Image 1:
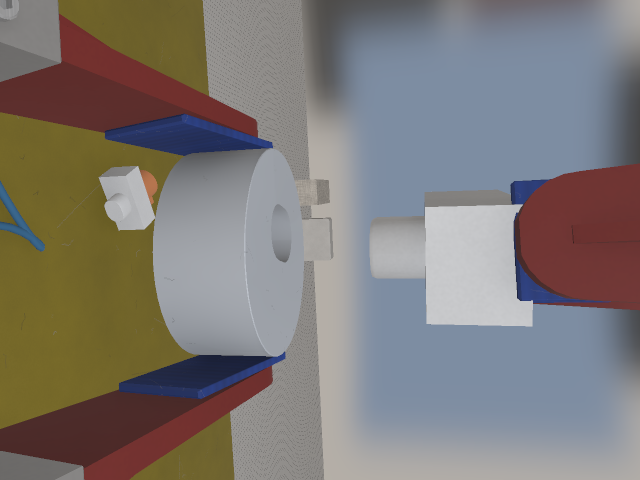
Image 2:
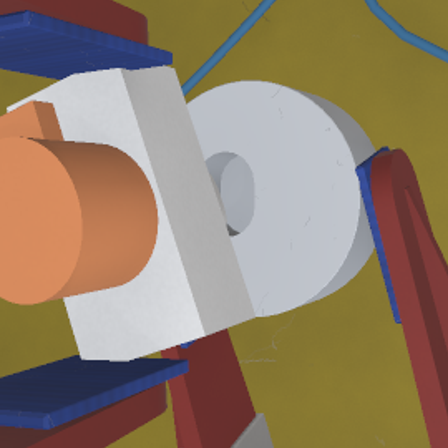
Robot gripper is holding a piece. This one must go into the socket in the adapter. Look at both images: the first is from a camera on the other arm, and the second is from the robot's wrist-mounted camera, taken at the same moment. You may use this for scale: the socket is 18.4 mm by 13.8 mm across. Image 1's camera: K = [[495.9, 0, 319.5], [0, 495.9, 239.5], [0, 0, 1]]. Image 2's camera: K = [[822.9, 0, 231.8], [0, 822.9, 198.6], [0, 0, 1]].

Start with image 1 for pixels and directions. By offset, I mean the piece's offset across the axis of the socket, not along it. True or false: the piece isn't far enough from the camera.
True

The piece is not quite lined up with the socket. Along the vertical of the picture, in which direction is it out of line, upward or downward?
Downward

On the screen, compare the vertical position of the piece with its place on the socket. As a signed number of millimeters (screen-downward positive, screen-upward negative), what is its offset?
+4 mm
